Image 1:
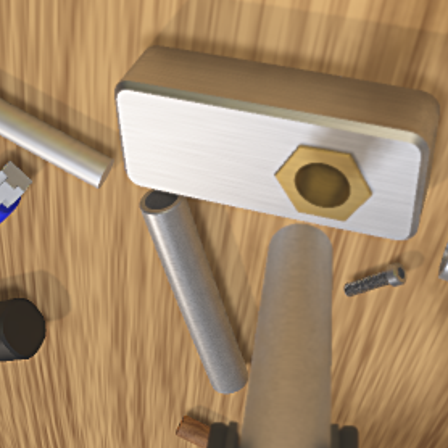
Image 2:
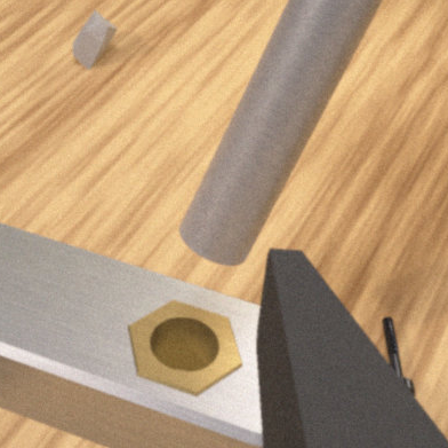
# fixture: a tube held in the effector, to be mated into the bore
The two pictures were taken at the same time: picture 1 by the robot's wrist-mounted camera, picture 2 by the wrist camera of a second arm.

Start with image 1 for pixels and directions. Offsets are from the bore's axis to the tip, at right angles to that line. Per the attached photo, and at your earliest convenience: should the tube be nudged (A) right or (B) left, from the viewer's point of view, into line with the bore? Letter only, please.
B

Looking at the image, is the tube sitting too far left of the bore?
No

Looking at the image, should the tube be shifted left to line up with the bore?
Yes

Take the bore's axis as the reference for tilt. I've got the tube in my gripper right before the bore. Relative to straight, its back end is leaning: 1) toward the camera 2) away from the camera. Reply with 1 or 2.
1

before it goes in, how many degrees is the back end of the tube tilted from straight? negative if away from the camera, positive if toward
+18°

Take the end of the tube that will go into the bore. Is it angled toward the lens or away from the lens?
Away from the lens

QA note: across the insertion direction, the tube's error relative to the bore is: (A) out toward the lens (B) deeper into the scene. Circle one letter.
A

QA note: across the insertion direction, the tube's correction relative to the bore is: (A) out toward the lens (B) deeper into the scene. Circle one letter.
B

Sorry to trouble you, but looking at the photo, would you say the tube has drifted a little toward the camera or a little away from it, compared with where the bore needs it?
toward

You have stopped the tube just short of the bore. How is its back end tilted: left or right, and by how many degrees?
Right, 9°

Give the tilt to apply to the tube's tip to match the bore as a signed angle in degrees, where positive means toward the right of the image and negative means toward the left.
+9°
